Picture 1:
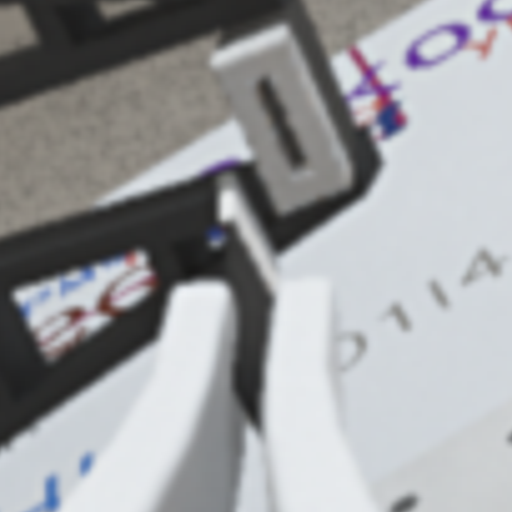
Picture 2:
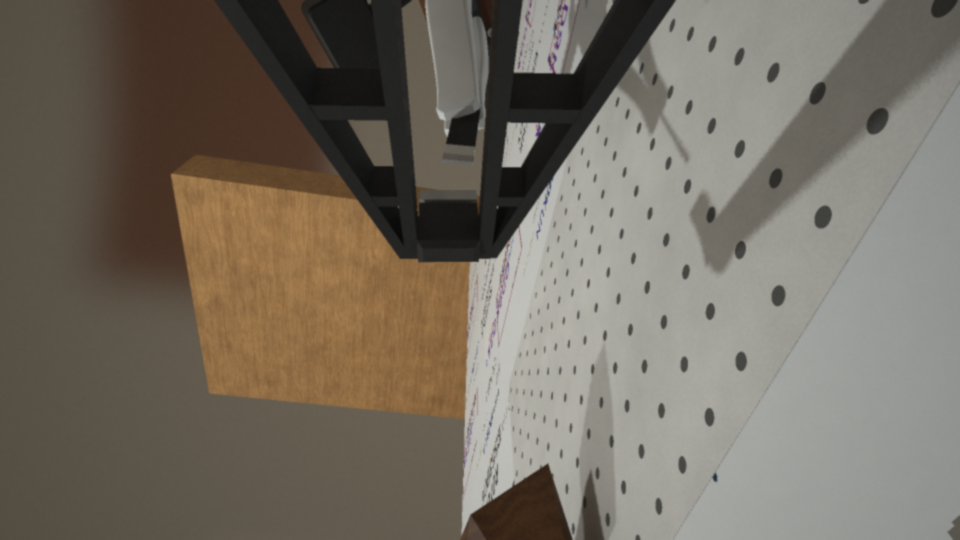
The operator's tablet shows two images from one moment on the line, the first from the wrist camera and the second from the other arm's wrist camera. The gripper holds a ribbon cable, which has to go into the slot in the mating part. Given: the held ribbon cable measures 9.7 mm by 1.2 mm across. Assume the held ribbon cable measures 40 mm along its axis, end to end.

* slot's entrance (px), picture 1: [281, 127]
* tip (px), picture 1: [248, 217]
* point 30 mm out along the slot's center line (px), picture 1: [263, 234]
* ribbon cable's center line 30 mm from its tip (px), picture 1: [259, 373]
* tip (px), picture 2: [457, 162]
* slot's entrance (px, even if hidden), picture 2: [448, 200]
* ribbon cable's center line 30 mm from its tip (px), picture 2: [465, 120]
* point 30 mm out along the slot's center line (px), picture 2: [448, 146]
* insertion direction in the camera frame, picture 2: [0.06, 0.69, -0.72]
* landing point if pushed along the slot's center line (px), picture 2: [458, 189]
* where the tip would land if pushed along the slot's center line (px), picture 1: [257, 168]
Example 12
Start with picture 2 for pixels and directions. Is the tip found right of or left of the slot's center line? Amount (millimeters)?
right, 2.9 mm
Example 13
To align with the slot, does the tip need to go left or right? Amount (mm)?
left, 2.9 mm
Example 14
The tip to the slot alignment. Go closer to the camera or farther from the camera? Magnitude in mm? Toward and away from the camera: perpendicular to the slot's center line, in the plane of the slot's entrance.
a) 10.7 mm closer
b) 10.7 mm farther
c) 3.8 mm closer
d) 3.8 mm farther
d
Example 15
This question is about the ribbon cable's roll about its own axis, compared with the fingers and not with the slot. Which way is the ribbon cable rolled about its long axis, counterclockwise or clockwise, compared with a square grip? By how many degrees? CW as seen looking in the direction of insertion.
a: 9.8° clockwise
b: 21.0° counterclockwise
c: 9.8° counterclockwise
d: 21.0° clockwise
b
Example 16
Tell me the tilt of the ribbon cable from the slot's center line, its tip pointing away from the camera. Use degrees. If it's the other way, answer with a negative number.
-3.3
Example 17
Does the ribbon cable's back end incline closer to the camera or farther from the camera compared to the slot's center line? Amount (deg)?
farther, 3.3°
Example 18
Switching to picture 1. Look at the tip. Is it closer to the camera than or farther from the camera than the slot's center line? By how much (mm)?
farther, 4.5 mm
